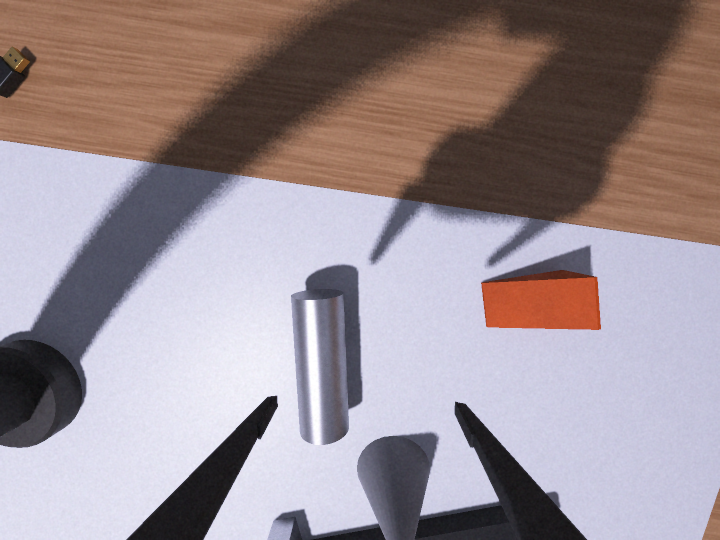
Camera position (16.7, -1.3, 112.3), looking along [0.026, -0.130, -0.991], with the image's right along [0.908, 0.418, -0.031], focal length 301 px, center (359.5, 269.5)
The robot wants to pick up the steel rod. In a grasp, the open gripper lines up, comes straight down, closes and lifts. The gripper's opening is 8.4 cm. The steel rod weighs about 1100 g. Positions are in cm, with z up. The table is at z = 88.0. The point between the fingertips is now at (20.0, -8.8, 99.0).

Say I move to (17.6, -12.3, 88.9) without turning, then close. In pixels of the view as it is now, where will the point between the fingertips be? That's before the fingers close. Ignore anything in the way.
(322, 358)

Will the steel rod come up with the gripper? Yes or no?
Yes

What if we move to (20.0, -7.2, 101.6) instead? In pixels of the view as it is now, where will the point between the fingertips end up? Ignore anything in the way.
(381, 410)

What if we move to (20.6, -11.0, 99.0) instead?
(356, 448)
